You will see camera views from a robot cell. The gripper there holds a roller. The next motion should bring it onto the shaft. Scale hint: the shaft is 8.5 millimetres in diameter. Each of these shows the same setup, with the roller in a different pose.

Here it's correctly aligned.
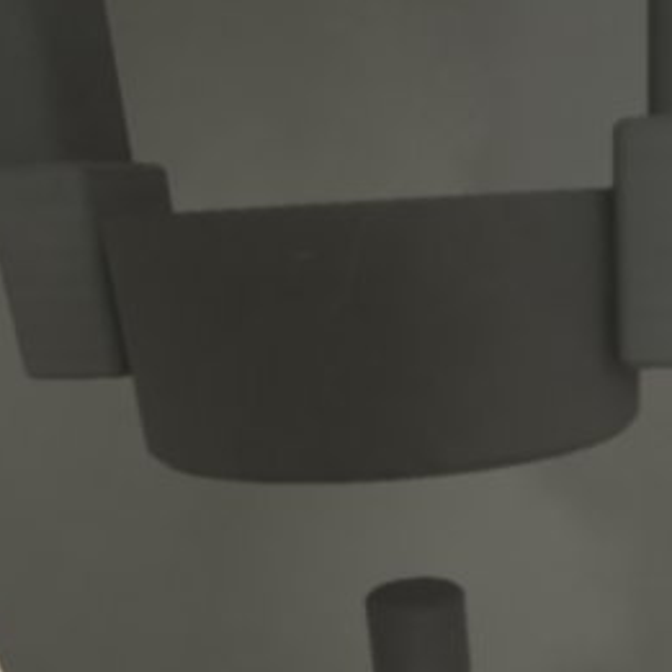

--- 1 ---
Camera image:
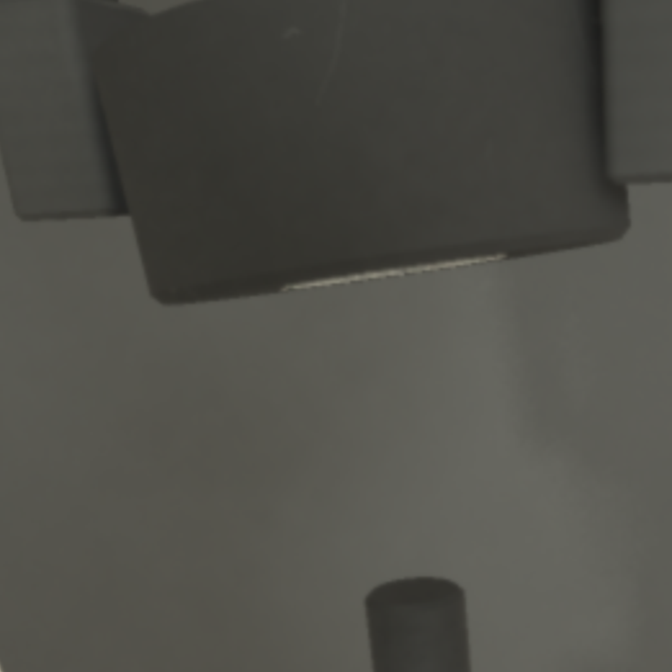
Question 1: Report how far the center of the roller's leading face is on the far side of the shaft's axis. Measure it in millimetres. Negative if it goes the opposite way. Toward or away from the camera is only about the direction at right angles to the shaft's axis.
+7

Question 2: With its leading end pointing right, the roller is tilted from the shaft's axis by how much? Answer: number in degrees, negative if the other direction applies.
+4

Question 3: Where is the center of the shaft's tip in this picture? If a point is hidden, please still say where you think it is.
(413, 590)

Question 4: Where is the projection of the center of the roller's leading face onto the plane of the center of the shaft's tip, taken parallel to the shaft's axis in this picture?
(423, 565)
